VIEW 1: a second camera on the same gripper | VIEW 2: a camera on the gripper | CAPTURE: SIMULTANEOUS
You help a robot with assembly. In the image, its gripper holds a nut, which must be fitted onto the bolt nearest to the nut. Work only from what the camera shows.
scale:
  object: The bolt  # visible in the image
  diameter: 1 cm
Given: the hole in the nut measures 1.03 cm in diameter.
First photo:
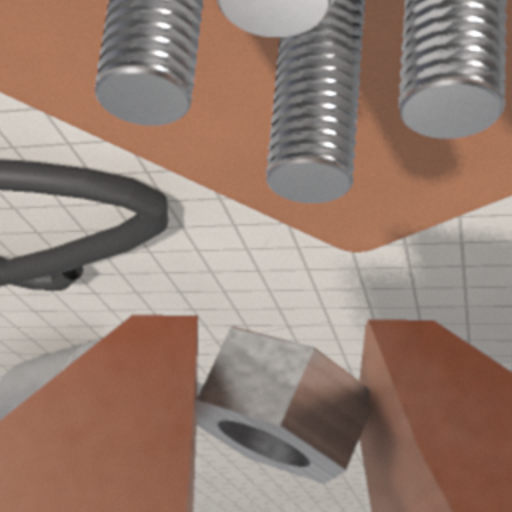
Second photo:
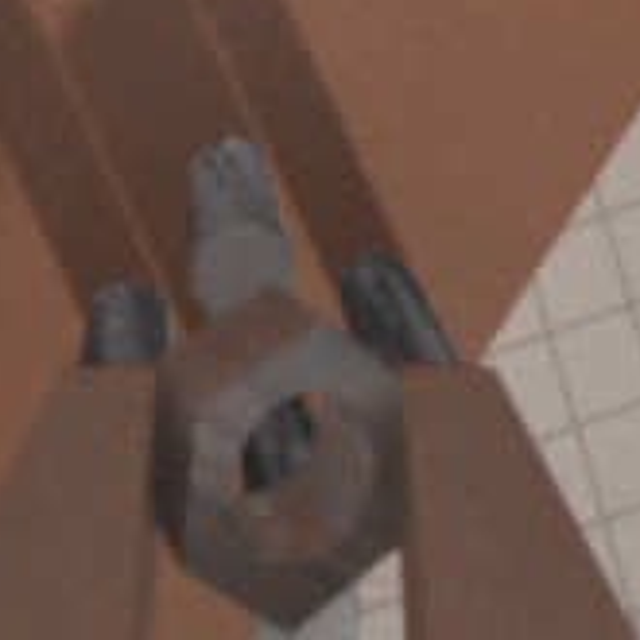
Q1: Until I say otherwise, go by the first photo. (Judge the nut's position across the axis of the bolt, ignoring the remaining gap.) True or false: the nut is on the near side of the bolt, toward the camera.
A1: True

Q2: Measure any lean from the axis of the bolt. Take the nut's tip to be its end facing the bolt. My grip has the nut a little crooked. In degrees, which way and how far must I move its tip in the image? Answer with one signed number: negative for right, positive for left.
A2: 18°

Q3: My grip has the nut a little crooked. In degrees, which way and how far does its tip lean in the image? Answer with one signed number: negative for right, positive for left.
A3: -18°

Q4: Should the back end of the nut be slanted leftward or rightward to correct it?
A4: It should be slanted rightward.
